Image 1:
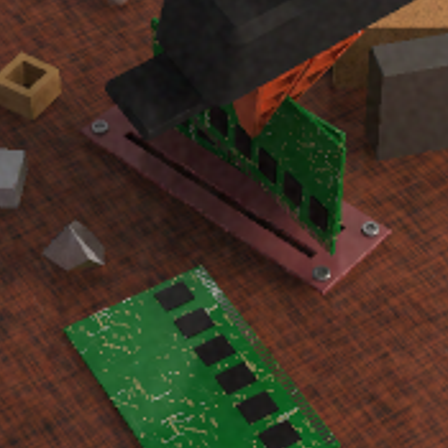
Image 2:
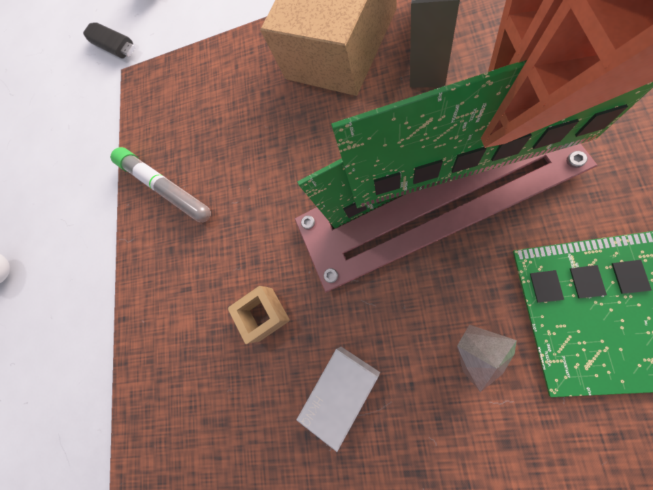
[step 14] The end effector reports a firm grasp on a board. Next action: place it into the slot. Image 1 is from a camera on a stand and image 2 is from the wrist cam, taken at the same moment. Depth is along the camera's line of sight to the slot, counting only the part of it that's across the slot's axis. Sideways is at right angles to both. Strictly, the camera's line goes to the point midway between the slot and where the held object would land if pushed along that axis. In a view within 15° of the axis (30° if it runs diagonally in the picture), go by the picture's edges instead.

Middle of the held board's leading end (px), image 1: (252, 177)
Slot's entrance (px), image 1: (217, 192)
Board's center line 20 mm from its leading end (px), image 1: (254, 140)
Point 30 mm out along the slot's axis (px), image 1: (216, 135)
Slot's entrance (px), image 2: (441, 209)
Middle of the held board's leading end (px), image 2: (469, 173)
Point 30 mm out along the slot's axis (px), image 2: (451, 182)
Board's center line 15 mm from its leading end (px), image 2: (479, 154)
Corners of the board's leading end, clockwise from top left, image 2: (361, 203), (587, 137), (589, 141), (362, 206)
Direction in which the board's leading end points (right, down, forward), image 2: [0.20, 0.24, 0.95]
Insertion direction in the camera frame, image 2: [0.24, 0.21, 0.95]
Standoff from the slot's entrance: 13 mm
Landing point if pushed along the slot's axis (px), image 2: (464, 186)
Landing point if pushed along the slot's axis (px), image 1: (252, 201)
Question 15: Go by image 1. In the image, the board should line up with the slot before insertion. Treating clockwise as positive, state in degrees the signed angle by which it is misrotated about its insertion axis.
+10°
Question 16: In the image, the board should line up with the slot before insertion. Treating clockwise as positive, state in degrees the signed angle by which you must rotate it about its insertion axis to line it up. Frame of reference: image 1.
-10°
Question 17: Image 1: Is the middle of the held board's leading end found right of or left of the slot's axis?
Right
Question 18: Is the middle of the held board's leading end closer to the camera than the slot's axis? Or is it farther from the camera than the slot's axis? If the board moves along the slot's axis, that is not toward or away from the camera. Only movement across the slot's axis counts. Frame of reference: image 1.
Closer
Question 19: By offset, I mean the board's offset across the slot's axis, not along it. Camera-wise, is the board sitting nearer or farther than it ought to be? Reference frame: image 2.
farther
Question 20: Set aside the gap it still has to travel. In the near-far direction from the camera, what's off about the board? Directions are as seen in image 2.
It's too far from the camera.
